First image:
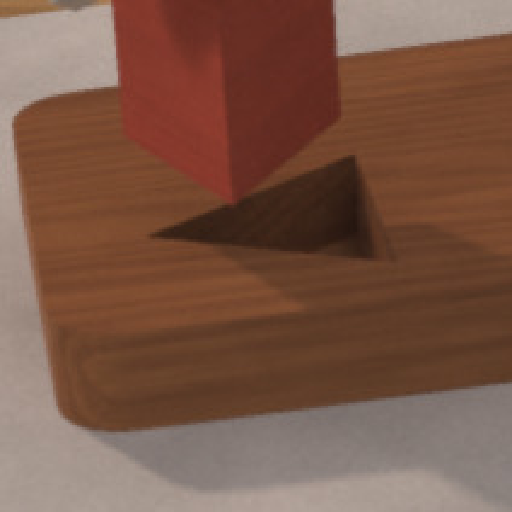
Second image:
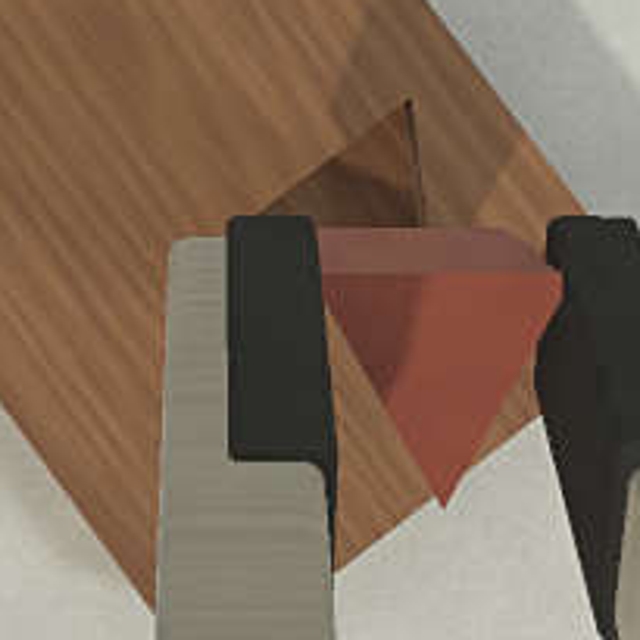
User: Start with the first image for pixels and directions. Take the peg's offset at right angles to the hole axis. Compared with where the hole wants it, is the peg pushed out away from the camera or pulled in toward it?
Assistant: Pulled in
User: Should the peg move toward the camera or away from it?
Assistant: away
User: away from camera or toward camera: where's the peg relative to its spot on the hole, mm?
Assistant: toward camera, 0.7 mm
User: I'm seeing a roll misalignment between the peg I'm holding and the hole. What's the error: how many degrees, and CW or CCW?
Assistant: 37° CW
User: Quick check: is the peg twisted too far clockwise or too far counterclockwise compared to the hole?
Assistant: clockwise
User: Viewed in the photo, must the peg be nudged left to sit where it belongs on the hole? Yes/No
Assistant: No
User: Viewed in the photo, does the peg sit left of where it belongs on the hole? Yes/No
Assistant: Yes
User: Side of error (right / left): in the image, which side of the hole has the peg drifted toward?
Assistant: Left
